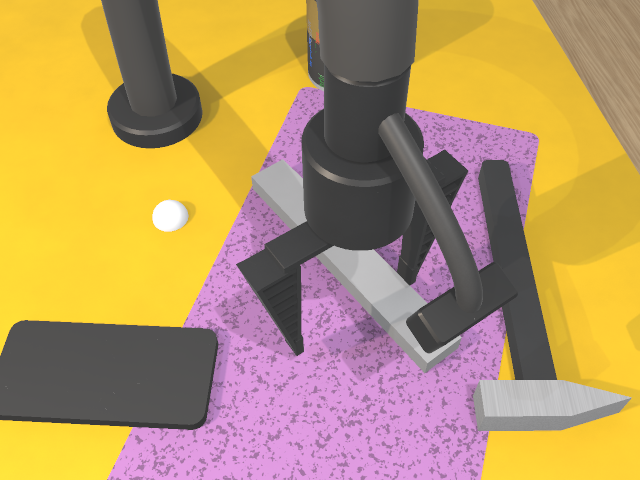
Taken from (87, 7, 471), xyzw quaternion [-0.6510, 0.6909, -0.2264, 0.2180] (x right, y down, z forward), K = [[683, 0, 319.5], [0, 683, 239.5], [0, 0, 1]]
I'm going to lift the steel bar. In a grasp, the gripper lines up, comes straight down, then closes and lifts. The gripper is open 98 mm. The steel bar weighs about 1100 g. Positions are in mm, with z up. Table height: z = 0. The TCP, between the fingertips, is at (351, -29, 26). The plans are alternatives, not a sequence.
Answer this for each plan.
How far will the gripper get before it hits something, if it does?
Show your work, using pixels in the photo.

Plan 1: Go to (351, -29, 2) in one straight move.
Path of the gripper's tip: (352, 310) to (351, 325)
Height above the table: 26 mm to 2 mm
After 9 mm, a finger hits the steel bar at (396, 278).
Answer: About 9 mm

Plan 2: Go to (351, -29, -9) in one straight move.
Path of the gripper's tip: (352, 310) to (350, 332)
Height above the table: 26 mm to -9 mm
After 9 mm, a finger hits the steel bar at (396, 278).
Answer: About 9 mm

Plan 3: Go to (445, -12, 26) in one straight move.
Path of the gripper's tip: (352, 310) to (321, 214)
Height above the table: 26 mm to 26 mm
Nothing is in the way.
Answer: All the way
